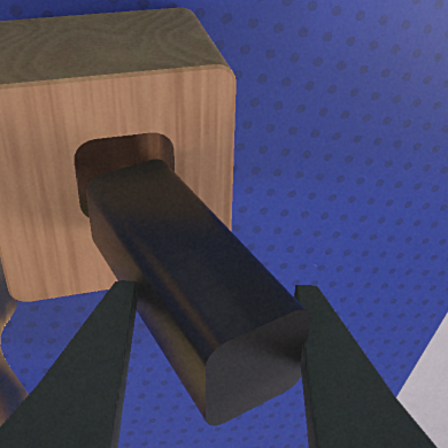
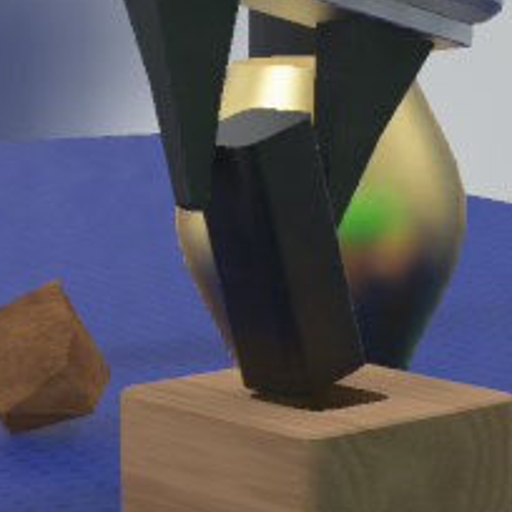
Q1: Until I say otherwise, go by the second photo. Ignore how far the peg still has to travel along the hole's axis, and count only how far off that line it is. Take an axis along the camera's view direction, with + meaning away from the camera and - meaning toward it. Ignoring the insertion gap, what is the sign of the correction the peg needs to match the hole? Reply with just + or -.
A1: -
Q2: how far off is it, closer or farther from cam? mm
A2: farther, 3.7 mm
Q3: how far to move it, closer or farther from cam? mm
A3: closer, 3.7 mm
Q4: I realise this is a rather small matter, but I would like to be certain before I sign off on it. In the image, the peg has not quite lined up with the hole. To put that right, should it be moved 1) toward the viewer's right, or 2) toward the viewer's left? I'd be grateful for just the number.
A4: 1
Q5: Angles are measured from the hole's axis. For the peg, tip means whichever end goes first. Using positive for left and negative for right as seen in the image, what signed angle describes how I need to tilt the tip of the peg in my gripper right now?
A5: 11.7°
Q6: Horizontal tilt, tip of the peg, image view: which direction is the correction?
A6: Left
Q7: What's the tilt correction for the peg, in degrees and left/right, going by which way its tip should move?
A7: 11.7° left
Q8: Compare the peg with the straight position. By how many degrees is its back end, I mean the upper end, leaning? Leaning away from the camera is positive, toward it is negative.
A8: -11.4°
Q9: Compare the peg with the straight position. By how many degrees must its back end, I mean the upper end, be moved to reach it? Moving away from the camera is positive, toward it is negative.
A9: +11.4°
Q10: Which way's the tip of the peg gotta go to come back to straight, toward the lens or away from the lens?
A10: Toward
